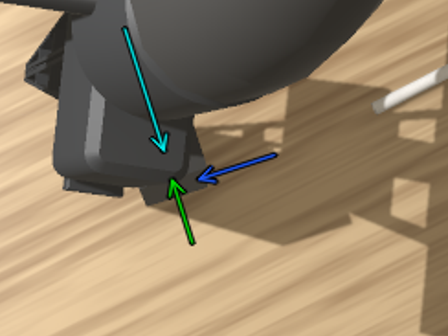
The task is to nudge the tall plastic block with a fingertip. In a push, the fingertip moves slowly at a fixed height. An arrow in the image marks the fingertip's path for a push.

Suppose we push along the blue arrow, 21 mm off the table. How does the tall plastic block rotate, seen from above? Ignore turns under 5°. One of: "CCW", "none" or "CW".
CW
